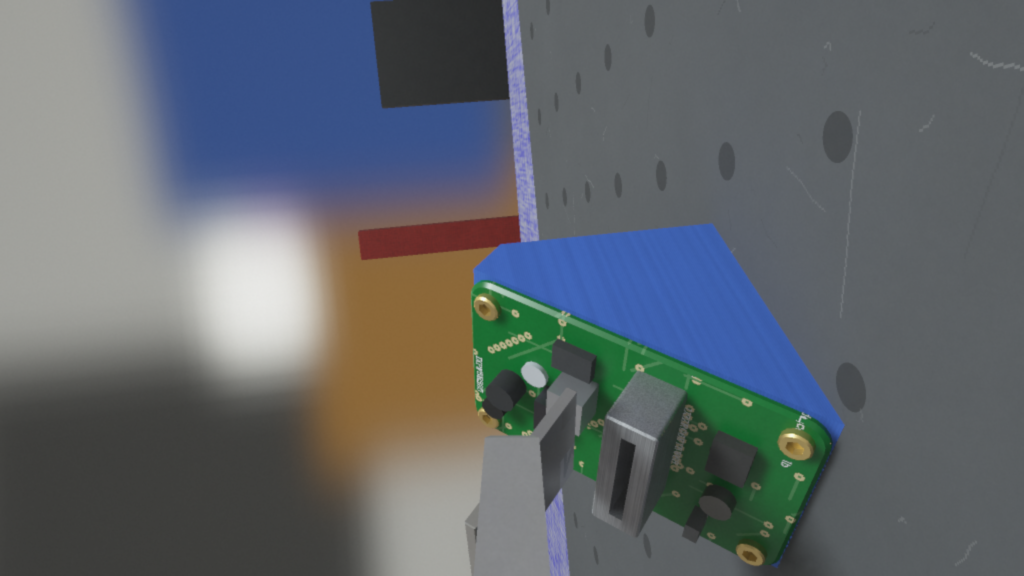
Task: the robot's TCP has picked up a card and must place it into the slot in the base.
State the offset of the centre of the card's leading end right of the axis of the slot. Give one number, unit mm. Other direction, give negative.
-13.3
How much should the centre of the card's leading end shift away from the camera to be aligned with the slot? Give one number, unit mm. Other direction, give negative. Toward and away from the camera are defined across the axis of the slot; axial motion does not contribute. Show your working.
Leading end at (570, 430), slot at (621, 481)
Gap along the axis ≈ 1.9 mm
Pushed straight in, it lands at (575, 424)
Its miss has a component of 19.9 px closer to the camera
Scale that way ≈ 2.94 px/mm
Offset = 19.9 / 2.94 = 6.8 mm
=> 6.8
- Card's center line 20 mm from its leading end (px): (513, 509)
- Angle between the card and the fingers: 33°
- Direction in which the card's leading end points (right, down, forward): [0.54, -0.56, 0.62]
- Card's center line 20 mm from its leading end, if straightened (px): (513, 508)
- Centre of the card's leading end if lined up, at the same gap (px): (617, 488)
